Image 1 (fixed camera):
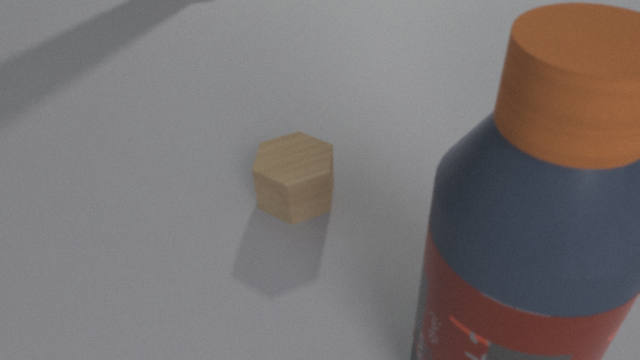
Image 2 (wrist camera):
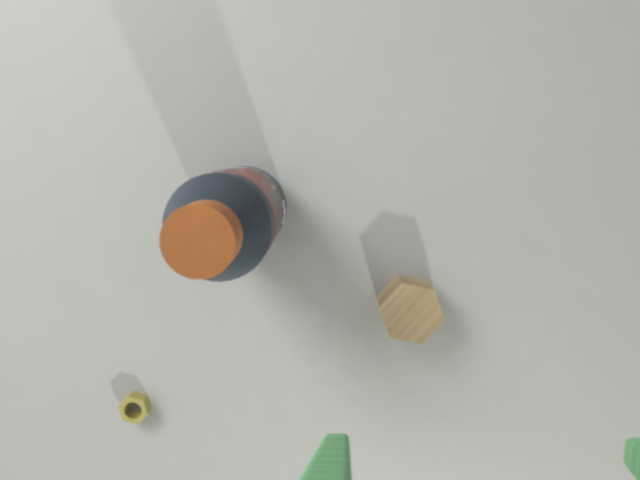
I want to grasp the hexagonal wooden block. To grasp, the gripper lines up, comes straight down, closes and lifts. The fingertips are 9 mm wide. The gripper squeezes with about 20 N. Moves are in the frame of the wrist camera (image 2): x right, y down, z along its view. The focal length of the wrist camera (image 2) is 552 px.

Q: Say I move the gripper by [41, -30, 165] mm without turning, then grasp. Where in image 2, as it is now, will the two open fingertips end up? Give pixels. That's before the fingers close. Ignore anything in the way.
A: [406, 282] and [534, 283]

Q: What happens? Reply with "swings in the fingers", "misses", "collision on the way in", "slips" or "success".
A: collision on the way in

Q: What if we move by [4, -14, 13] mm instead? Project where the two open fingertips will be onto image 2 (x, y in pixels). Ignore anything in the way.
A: [360, 378] and [612, 381]
